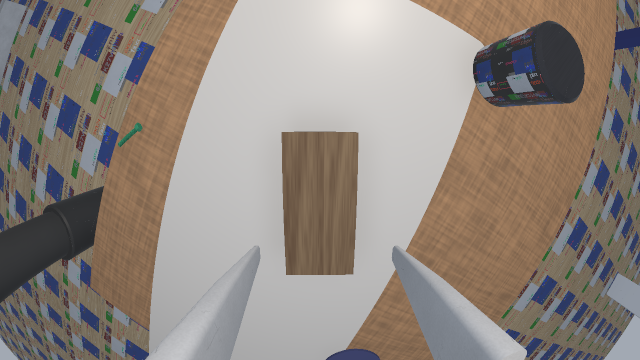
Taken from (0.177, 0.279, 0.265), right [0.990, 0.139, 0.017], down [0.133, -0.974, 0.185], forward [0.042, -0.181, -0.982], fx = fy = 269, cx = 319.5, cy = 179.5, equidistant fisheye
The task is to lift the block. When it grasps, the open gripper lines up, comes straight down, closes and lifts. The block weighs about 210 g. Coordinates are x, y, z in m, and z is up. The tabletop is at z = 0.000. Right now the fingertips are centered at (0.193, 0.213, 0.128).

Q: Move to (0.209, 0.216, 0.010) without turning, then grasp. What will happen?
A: A finger hits the block on the way in.

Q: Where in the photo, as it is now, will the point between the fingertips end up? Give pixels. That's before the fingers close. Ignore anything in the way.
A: (338, 199)
